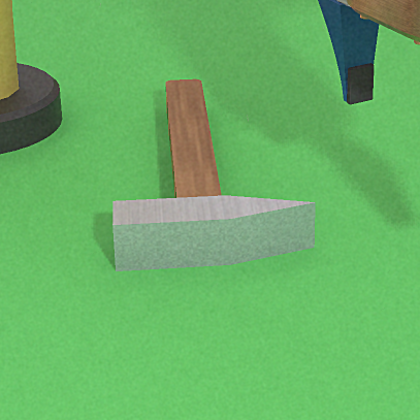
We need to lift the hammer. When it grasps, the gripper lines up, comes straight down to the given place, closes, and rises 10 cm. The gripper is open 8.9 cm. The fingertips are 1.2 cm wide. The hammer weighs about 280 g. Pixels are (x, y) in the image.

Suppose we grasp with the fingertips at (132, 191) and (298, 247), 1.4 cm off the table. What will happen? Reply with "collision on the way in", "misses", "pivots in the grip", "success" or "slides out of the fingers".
success
